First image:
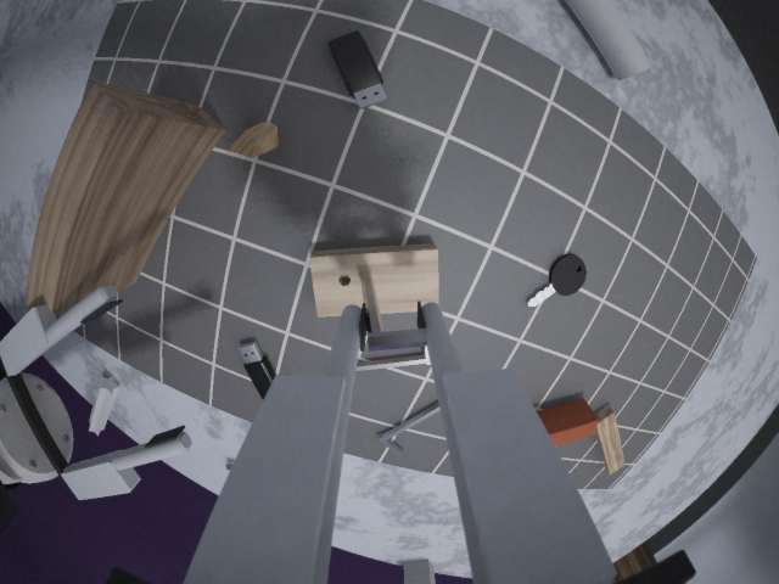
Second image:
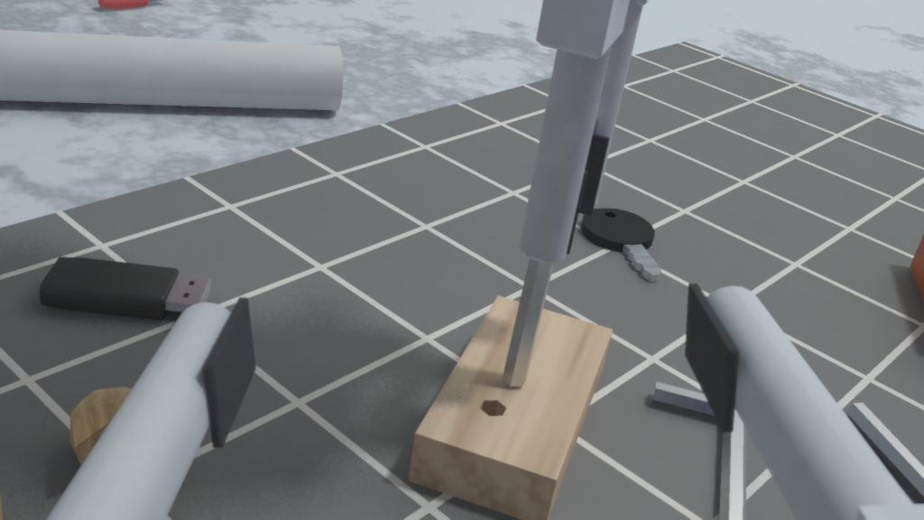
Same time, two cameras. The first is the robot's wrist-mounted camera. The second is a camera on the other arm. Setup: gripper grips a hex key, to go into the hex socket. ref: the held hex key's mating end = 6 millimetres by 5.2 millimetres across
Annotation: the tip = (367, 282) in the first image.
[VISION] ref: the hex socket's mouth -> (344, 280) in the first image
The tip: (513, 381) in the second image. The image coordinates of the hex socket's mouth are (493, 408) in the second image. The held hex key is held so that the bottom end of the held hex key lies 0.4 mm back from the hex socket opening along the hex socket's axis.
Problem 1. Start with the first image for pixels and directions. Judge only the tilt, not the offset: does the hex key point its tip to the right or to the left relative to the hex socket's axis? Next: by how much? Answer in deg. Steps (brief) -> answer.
Tip at (367, 282)
50 mm back along its center line: (374, 326)
If it were straight, that would be at (359, 326)
The difference has a component of 14.7 px to the right
At about 2.79 px/mm, that's 14.7 / 2.79 = 5.3 mm
Its rear end leans asin(5.3 / 50) = 6° that way, so its tip points to the left
Answer: left, 6°
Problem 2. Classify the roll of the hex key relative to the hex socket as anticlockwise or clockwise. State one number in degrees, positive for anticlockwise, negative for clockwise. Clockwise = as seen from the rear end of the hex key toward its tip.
-2
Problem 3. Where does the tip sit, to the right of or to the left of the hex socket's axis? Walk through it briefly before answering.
Tip at (367, 282), hex socket at (344, 280)
Gap along the axis ≈ 0.4 mm
Pushed straight in, it lands at (367, 282)
Its miss has a component of 22.3 px to the right
Scale that way ≈ 2.0 px/mm
Offset = 22.3 / 2.0 = 11.2 mm
Answer: right
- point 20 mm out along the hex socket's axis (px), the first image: (339, 294)
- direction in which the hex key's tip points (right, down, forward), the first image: [-0.12, -0.34, 0.93]
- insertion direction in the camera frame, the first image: [-0.01, -0.34, 0.94]
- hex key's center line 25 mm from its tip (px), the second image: (535, 289)
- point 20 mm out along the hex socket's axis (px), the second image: (507, 337)
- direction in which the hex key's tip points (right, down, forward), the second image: [-0.18, 0.90, 0.41]
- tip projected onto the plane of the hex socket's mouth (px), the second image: (513, 383)
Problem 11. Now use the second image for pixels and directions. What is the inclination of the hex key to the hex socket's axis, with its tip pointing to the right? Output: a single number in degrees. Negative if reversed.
-1
